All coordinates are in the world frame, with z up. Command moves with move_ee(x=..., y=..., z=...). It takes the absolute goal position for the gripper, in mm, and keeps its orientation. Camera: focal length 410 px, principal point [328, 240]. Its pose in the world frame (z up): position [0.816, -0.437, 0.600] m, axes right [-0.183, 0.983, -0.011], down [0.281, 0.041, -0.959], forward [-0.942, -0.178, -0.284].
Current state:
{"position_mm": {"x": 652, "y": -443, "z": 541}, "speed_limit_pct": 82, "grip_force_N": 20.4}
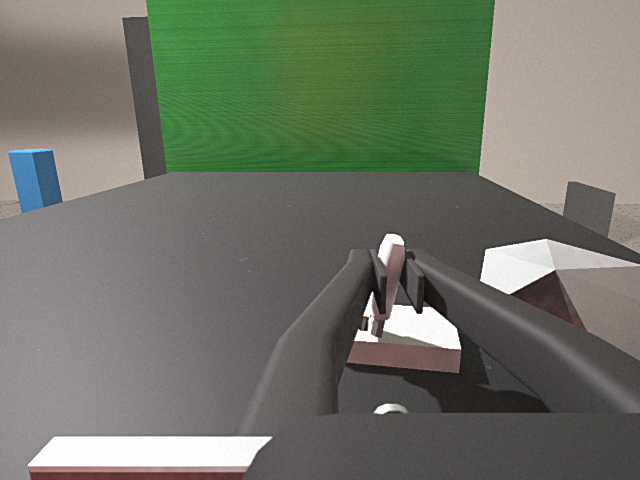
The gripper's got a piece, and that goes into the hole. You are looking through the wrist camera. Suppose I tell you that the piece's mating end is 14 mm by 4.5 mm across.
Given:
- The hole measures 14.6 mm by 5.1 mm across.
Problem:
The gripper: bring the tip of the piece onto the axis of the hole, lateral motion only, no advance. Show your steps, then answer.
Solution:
Now at {"x": 652, "y": -443, "z": 541}
Move by {"x": -10, "y": -6, "z": 0}
x: 652 - 10 = 642
y: -443 - 6 = -449
z: 541 + 0 = 541
Answer: move_ee(x=642, y=-449, z=541)
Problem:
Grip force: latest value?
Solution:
20.4 N
